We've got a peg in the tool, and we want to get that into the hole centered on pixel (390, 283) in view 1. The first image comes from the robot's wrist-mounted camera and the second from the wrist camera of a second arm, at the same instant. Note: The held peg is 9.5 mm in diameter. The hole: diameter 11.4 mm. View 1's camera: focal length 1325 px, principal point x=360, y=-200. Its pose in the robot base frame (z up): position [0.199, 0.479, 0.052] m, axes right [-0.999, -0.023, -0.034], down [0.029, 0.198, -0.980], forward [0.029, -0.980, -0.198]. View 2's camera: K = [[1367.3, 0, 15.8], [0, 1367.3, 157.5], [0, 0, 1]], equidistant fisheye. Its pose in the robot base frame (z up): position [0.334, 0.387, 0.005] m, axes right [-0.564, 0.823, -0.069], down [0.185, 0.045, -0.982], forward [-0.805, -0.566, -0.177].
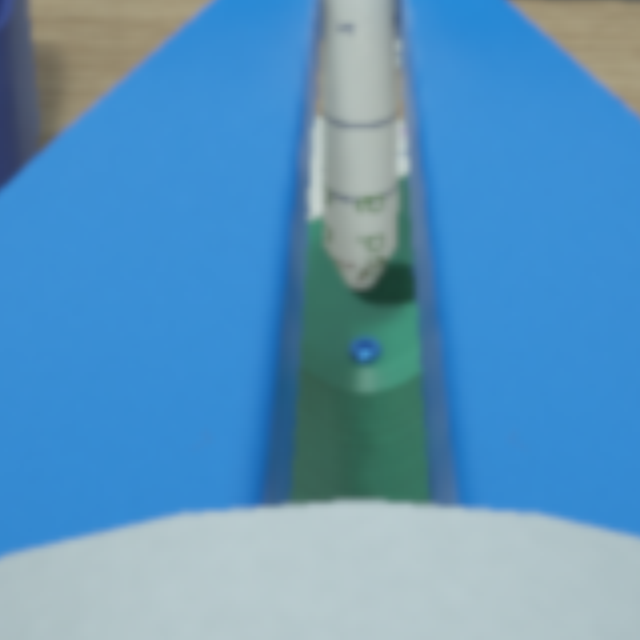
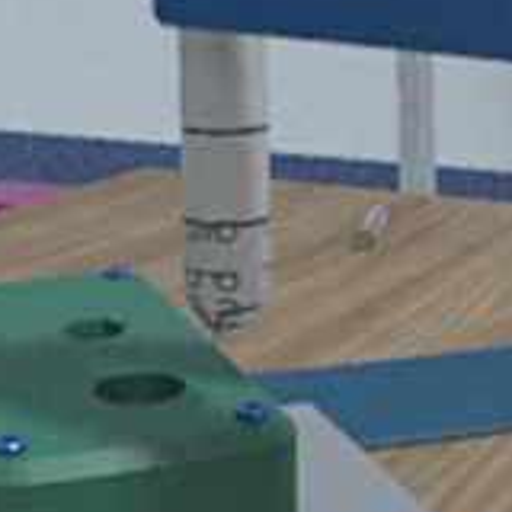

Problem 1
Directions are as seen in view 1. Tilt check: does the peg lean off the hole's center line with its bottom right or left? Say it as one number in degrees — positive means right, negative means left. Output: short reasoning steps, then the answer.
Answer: Bottom at x=360, y=281
30 mm back along its center line: x=360, y=63
If it were straight, that would be at x=351, y=62
The difference has a component of 8.2 px right
At about 8.01 px/mm, that's 8.2 / 8.01 = 1.0 mm
Its back end leans asin(1.0 / 30) = 2° that way, so its bottom points left
Answer: -2
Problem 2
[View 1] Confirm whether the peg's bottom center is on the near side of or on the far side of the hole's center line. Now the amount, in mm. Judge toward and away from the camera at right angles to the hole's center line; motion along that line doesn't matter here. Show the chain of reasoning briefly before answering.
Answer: View 1: bottom at x=360, y=281, hole at x=390, y=283
View 2: bottom at x=227, y=340, hole at x=140, y=388
Let g be the gap along the axis, d the offset away from view 1's camera, and s the offset to the right in view 1
s ≈ -4.1 mm
In view 1 it looks 0.4 mm out along the axis: 0.85 g + 0.52 d + 0.01 s = 0.4
In view 2 it looks 9.8 mm across the axis (right is positive): -0.88 d + 0.48 s = 9.8
Solving: g = 8.7 mm, d = -13.4 mm
Answer: Near side, 13.4 mm
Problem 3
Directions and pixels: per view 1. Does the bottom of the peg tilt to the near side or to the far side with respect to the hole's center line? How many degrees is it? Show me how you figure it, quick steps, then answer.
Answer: If it were straight, the peg would be seen about 59° from end-on
It's seen about 58° from end-on
Its back end leans 59 - 58 = 1° to the near side, so its bottom points to the far side
Answer: Far side, 1 deg
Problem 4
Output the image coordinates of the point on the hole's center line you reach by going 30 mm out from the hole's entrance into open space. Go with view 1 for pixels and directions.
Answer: x=383, y=83
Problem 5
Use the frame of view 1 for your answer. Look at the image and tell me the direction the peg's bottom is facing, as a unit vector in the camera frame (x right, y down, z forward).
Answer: [0.00, 0.98, 0.21]
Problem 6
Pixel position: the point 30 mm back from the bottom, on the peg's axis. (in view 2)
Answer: x=223, y=68
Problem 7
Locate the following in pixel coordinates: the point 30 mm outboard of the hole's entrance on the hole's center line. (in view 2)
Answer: x=127, y=140
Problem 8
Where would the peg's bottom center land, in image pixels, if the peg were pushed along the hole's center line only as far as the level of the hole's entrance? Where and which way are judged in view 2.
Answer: x=228, y=414
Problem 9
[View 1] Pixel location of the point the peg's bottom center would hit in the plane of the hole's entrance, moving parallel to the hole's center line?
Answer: x=362, y=341
